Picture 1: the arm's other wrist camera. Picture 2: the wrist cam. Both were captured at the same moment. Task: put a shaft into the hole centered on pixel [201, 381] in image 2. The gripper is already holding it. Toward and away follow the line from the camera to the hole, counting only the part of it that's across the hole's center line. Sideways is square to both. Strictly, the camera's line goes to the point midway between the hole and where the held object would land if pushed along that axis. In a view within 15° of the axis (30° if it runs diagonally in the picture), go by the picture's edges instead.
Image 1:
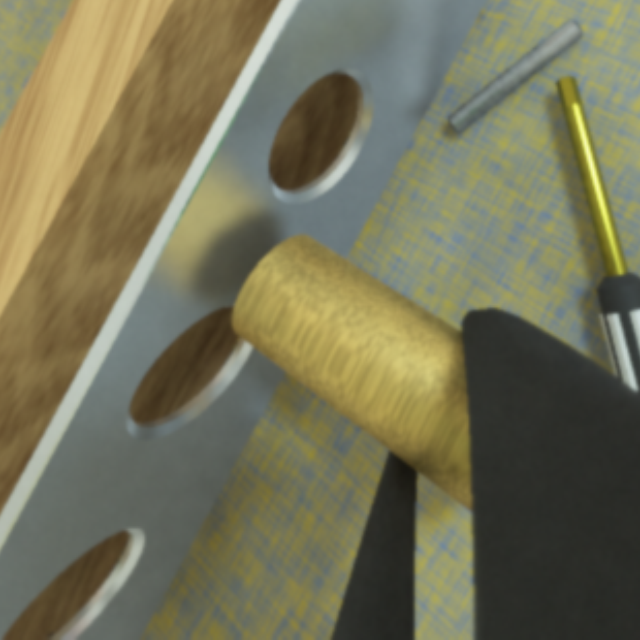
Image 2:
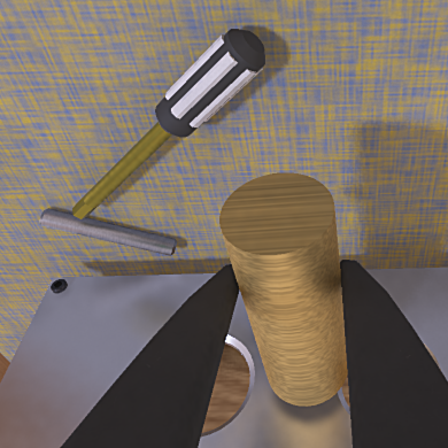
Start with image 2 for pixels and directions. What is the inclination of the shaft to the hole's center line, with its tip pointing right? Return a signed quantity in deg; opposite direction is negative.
1
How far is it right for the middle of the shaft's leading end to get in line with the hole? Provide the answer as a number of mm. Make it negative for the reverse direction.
-37
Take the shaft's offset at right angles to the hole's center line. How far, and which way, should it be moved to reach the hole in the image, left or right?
37 mm left
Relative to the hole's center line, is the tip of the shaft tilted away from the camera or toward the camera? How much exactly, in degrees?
toward, 2°
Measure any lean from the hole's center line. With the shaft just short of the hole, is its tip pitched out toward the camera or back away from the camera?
Out toward the camera
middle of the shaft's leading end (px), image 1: [277, 285]
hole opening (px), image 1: [325, 138]
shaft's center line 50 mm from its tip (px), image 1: [442, 398]
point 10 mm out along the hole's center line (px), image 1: [355, 155]
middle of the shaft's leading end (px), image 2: [307, 364]
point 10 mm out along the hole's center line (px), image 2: [195, 368]
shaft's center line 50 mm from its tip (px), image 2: [290, 277]
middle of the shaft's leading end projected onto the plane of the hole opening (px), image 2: [309, 373]
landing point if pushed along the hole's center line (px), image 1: [258, 270]
